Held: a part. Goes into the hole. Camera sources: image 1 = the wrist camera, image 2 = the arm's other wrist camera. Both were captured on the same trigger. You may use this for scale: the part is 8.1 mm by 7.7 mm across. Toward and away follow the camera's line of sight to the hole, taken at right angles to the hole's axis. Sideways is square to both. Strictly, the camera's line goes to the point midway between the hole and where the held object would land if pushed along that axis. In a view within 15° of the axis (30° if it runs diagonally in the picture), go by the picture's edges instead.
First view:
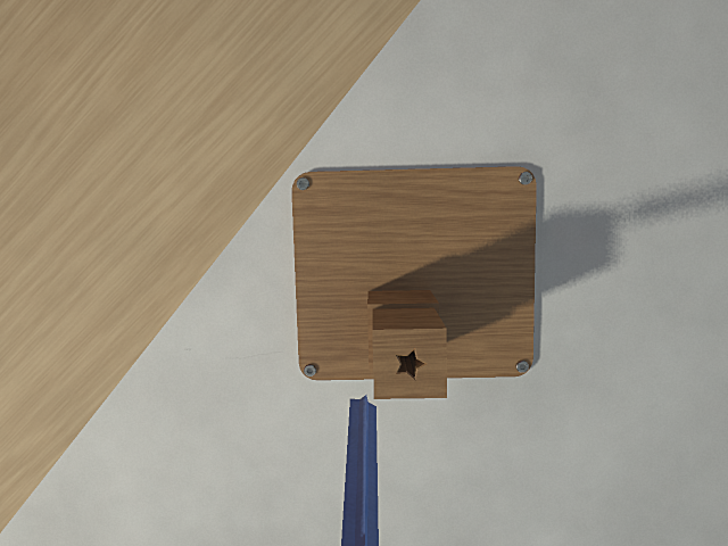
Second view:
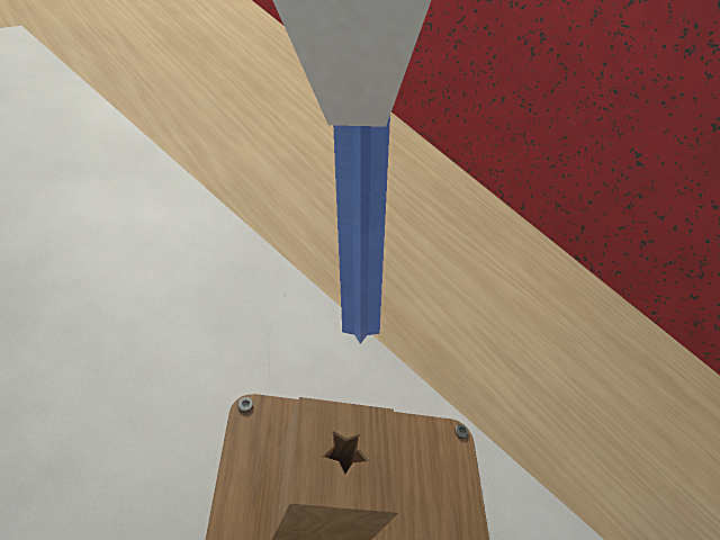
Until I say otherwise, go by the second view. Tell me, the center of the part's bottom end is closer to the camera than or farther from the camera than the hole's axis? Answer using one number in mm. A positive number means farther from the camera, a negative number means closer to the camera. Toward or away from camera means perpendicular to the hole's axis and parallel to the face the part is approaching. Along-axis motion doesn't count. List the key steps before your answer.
The second view: tip at (361, 328), hole at (346, 451)
The first view: tip at (361, 405), hole at (409, 364)
Let g be the gap along the axis, d the offset away from the second view's camera, and s the offset to the right in the second view
s ≈ -9.9 mm
In the second view it looks 23.1 mm out along the axis: 0.44 g + 0.89 d + 0.08 s = 23.1
In the first view it looks 8.6 mm out along the axis: 0.31 g - 0.56 d - 0.77 s = 8.6
Solving: g = 27.3 mm, d = 13.4 mm
Final answer: +13.4
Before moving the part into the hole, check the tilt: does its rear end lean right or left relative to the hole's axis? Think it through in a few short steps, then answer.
Tip at (361, 328)
30 mm back along its center line: (361, 226)
If it were straight, that would be at (405, 230)
The difference has a component of 40.4 px left
At about 5.67 px/mm, that's 40.4 / 5.67 = 7.1 mm
Its rear end leans asin(7.1 / 30) = 14° that way, so its tip points right
Final answer: Left
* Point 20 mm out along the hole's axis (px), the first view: (414, 384)
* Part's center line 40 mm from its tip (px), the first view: (358, 518)
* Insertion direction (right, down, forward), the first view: [0.02, -0.13, 0.99]
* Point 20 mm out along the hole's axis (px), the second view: (369, 413)
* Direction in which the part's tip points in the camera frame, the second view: [0.00, 0.68, 0.73]
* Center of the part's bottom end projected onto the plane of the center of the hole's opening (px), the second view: (333, 389)
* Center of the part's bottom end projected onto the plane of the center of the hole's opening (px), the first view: (363, 375)
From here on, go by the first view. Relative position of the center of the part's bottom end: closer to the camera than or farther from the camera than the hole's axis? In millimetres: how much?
Farther, 2.6 mm
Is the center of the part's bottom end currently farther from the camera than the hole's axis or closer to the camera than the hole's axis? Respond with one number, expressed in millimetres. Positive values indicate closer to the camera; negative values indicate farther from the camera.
-2.6
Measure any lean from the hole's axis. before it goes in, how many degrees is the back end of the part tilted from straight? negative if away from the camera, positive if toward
-15°
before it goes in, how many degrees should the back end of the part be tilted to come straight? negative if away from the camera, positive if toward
+15°
